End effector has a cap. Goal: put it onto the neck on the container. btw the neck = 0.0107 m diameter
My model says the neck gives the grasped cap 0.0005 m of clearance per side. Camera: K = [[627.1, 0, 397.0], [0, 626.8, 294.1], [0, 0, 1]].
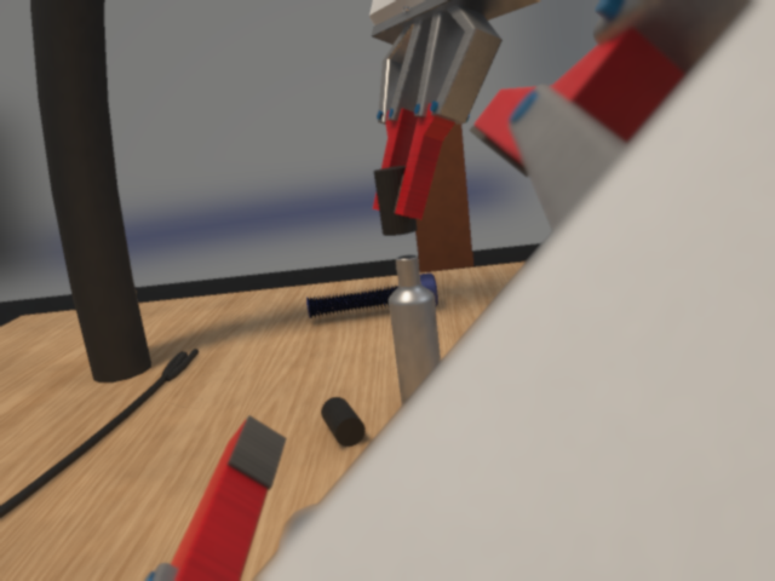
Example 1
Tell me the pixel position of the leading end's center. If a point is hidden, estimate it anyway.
(400, 232)
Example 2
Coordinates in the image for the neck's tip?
(406, 257)
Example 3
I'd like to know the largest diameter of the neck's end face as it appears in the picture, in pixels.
22
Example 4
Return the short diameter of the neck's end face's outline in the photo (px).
5
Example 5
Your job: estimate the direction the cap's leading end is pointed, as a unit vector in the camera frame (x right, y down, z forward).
[0.13, 0.95, 0.27]
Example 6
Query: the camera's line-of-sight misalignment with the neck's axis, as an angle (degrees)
77
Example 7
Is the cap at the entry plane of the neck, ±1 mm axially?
no
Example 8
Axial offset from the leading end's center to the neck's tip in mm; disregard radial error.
11.5 mm
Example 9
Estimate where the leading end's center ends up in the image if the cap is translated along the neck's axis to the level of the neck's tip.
(402, 255)
